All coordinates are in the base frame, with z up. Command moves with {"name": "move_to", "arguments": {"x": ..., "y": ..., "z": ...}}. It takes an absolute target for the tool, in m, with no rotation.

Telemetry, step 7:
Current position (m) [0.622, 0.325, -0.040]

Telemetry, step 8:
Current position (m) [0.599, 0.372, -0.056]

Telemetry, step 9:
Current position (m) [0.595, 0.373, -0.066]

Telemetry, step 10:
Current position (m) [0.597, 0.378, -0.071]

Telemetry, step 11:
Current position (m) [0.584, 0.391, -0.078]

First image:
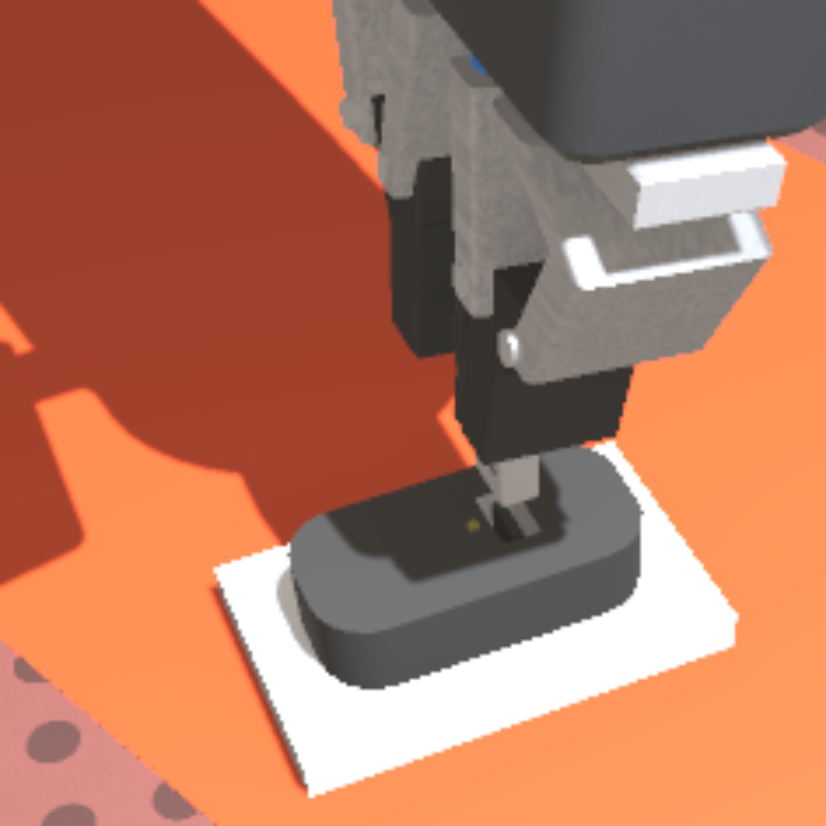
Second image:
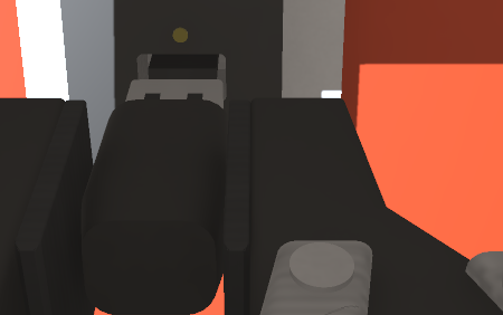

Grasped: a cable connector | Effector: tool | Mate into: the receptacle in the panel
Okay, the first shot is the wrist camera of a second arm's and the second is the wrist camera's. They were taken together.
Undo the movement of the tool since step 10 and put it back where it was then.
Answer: {"name": "move_to", "arguments": {"x": 0.597, "y": 0.378, "z": -0.071}}
